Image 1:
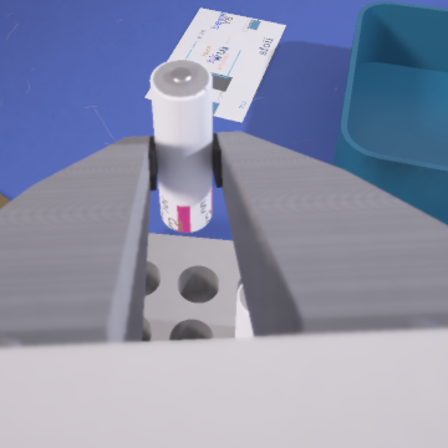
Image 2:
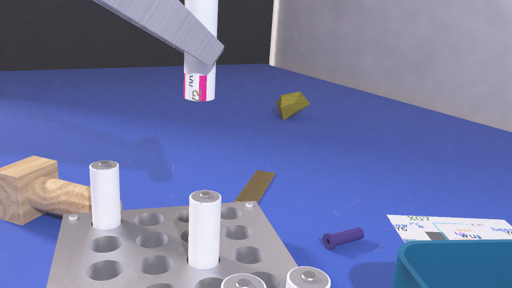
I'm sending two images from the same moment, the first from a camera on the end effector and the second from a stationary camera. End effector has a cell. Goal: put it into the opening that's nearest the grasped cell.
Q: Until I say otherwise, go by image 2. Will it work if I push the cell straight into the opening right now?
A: Yes. It's lined up and straight, so push it straight in.
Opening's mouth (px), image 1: [191, 340]
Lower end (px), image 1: [186, 211]
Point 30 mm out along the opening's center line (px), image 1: [190, 293]
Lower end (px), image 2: [199, 98]
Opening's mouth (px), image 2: [195, 235]
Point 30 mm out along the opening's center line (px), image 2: [197, 182]
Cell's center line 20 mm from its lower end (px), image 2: [200, 54]
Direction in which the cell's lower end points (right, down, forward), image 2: [-0.06, 0.95, 0.32]
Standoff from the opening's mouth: 73 mm
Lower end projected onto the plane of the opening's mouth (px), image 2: [195, 235]
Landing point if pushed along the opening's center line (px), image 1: [191, 340]
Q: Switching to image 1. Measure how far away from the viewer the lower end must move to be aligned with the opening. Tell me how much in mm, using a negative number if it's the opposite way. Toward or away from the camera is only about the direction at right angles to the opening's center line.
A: 0
